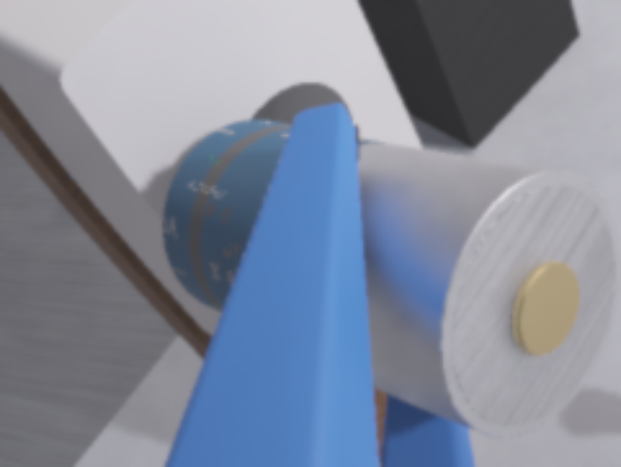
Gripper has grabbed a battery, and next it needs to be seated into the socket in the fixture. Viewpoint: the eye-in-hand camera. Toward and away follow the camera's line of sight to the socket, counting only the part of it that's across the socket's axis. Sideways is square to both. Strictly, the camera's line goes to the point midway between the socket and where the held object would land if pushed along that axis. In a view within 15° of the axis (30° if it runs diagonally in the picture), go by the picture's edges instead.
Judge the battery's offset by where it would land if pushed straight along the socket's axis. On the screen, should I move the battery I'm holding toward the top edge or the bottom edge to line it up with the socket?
top
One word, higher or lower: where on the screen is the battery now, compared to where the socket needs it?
lower
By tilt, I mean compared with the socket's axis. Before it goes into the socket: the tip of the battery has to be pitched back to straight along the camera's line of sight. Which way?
Toward the lens
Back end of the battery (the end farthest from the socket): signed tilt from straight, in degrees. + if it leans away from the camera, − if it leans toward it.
-14°
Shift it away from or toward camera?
Away
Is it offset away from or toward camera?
Toward
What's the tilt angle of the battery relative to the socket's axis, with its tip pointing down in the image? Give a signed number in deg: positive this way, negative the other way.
5
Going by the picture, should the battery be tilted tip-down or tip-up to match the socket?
tip-up
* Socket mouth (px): (293, 170)
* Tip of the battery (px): (249, 217)
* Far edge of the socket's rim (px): (342, 196)
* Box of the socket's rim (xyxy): [223, 82, 354, 255]
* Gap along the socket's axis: 6.8 mm
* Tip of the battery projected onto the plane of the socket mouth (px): (222, 203)
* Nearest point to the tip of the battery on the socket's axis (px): (320, 182)
